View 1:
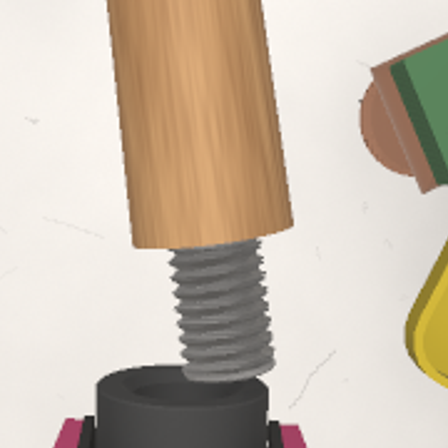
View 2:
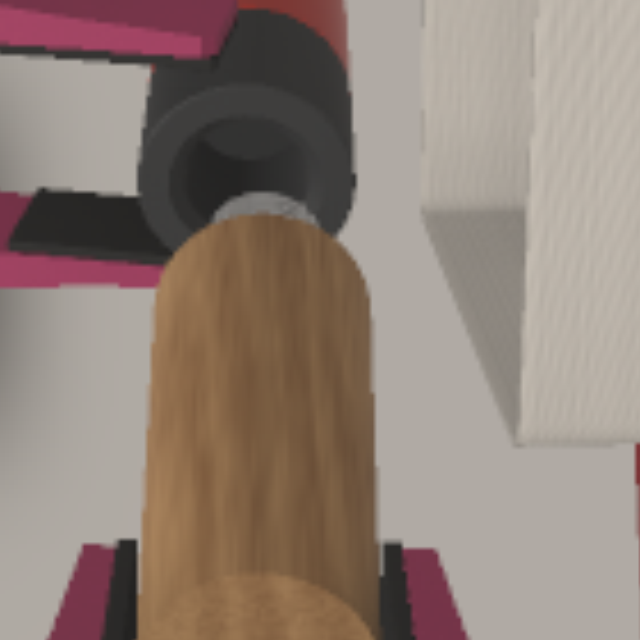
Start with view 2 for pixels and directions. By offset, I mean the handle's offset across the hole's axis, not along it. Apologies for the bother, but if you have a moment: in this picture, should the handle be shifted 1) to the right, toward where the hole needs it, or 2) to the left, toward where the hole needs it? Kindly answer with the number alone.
2
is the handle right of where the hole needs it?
yes
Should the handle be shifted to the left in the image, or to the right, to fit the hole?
It should be shifted to the left.
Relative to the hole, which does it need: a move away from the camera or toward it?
toward
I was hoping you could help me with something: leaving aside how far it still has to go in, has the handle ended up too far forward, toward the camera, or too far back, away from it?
back
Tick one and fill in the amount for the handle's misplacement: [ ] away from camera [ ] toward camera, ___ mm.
Away from camera, 8 mm
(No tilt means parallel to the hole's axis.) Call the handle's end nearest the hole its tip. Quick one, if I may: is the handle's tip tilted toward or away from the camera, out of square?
Away
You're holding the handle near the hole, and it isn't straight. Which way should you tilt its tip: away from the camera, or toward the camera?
toward
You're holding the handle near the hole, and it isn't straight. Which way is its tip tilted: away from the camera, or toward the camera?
away
